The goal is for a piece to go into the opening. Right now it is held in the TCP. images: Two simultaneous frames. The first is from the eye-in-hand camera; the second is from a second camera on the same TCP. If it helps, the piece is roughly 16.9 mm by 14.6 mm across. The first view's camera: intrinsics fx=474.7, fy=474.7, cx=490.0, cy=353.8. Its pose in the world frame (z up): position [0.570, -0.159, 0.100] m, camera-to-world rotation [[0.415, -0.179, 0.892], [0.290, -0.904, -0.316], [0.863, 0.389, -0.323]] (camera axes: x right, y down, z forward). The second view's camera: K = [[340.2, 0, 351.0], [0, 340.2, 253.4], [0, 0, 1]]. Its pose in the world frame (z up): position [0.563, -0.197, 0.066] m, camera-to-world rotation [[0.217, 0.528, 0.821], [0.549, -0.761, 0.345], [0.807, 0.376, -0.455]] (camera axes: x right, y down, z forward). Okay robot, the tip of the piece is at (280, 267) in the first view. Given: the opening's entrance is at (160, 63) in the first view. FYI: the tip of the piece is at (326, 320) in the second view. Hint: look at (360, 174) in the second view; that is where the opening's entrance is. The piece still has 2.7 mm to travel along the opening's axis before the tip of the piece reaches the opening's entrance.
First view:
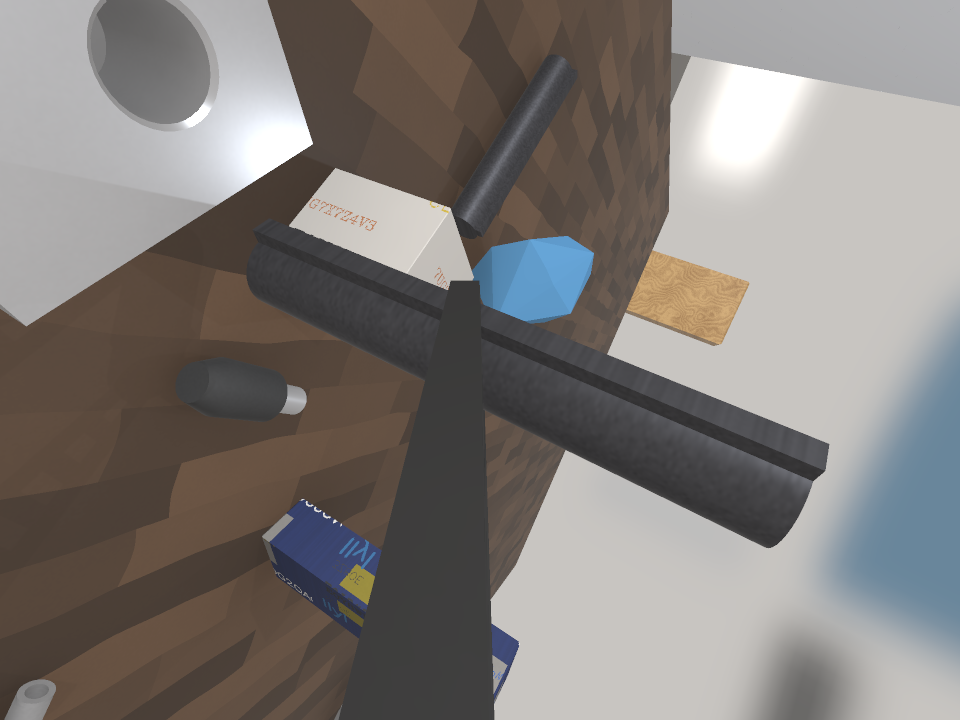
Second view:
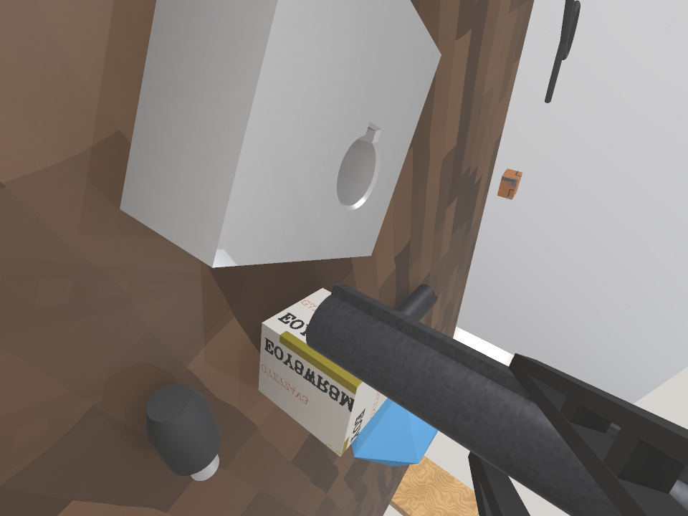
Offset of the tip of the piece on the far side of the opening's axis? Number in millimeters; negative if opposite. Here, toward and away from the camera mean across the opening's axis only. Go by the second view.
10

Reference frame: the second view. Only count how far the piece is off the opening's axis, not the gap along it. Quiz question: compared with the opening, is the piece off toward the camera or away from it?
Away from it

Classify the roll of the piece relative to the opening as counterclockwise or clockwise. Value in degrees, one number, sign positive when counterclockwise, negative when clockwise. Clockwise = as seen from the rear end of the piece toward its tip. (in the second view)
-1

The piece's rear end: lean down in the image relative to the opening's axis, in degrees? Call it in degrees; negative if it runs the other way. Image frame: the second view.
-1

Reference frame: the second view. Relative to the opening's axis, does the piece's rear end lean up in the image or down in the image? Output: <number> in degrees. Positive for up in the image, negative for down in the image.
1

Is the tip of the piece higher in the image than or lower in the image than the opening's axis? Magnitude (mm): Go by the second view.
Lower, 34 mm

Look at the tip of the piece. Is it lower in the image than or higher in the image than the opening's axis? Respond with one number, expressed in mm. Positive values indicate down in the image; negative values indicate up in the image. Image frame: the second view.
34
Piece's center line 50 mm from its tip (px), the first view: (513, 371)
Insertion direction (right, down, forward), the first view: [-0.86, -0.39, 0.32]
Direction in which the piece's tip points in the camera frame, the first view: [-0.86, -0.38, 0.33]
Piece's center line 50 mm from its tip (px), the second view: (551, 451)
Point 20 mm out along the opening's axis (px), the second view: (445, 202)
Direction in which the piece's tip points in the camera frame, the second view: [-0.81, -0.36, 0.46]
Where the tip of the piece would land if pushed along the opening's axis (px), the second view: (317, 315)
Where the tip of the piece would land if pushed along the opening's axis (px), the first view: (270, 262)

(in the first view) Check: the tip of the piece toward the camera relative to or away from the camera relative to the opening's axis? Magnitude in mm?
Away, 27 mm

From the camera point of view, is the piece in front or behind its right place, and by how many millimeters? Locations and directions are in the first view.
Behind, 27 mm
